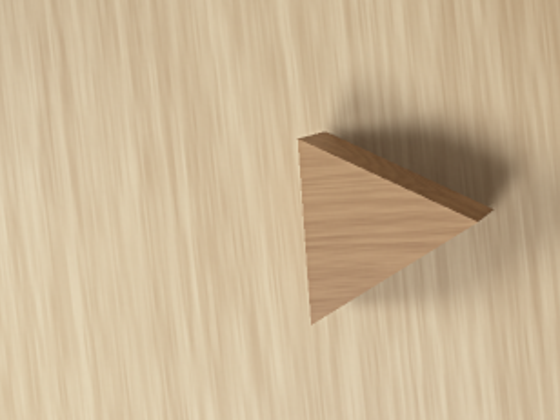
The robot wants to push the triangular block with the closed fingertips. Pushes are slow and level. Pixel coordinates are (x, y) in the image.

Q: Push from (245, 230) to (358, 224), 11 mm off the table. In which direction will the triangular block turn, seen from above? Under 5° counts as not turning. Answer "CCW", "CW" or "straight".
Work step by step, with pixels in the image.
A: In the image, it goes mostly right.
The center of mass is at (374, 222).
The push's line passes through the center of mass.
Pushing right, through the center of mass, slides it with almost no turn.
Answer: straight
